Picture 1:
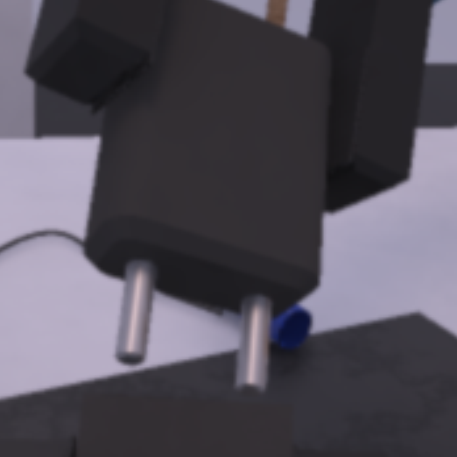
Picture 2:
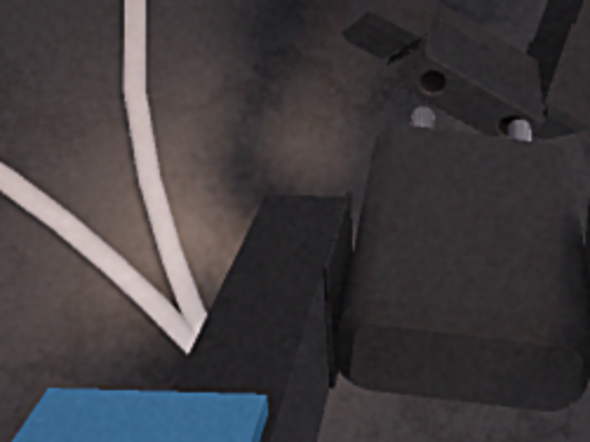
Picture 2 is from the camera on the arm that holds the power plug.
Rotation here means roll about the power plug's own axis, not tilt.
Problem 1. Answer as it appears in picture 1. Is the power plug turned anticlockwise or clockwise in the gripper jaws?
Anticlockwise
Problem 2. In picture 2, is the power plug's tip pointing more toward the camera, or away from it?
Away
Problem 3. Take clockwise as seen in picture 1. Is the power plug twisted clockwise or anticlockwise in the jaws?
Anticlockwise
